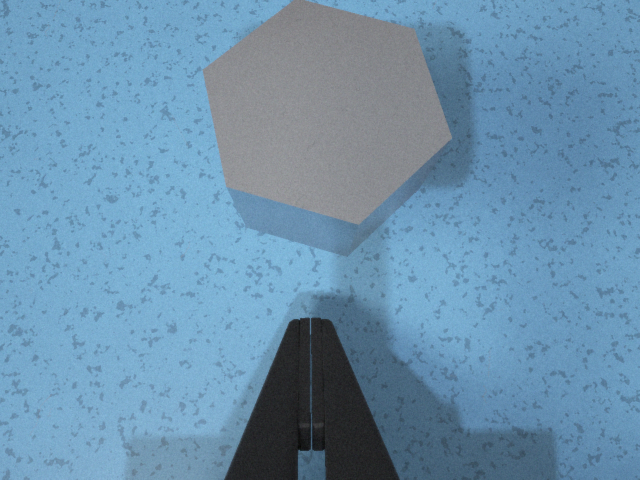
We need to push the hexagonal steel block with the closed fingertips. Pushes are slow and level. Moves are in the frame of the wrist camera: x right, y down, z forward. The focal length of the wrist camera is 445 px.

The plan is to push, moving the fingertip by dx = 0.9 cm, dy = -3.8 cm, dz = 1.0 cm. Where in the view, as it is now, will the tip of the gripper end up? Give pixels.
(345, 173)

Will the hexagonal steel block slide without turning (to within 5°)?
No.

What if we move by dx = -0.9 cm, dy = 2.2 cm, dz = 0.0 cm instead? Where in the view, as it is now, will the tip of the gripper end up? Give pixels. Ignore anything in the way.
(271, 421)
